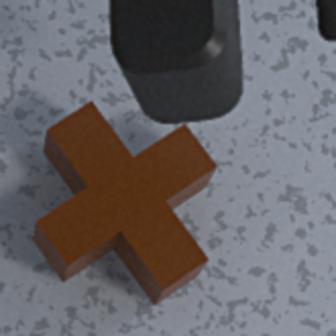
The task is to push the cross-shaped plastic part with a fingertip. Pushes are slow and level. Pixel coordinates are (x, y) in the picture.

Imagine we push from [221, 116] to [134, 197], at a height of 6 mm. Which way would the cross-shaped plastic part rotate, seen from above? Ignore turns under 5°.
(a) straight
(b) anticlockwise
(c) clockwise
a
